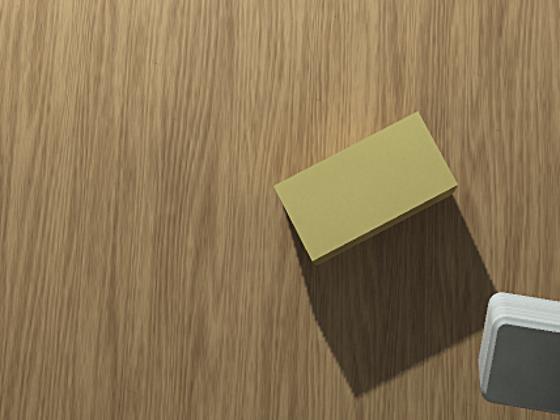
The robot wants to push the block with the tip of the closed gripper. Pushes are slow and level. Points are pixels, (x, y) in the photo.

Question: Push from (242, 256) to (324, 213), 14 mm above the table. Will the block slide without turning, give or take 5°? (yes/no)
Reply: yes
